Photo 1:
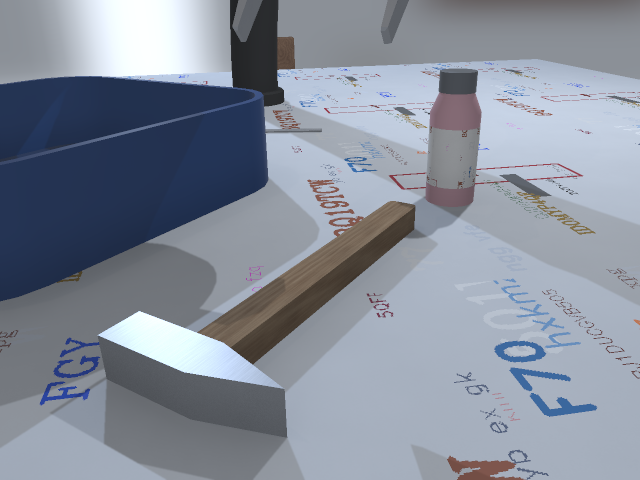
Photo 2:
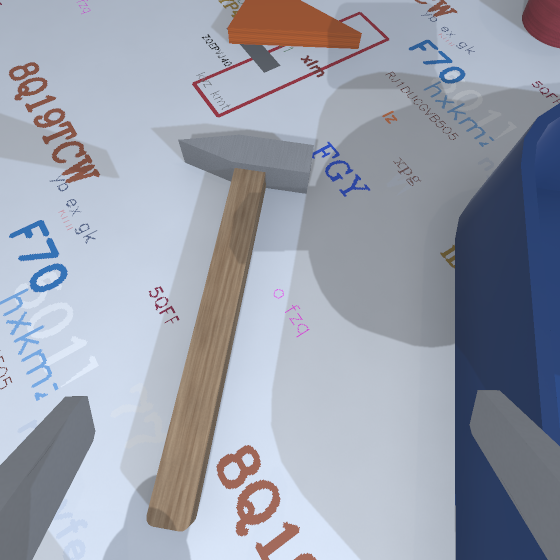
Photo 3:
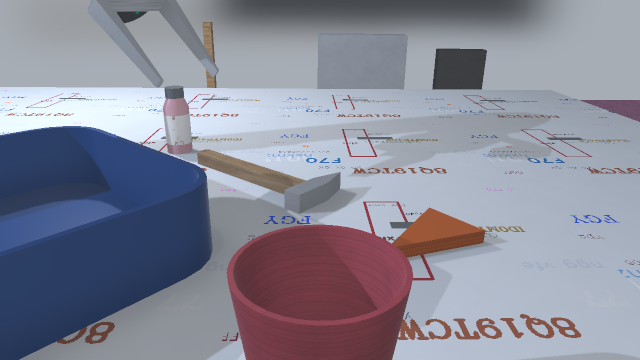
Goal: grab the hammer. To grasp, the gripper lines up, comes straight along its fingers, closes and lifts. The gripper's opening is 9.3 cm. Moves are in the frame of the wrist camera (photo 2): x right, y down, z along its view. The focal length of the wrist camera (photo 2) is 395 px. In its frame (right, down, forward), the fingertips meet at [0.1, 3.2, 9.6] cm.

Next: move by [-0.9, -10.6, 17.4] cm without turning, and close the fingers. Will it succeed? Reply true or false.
true

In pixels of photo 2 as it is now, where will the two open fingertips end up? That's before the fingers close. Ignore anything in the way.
[200, 172] and [336, 171]

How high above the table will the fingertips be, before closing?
1.3 cm
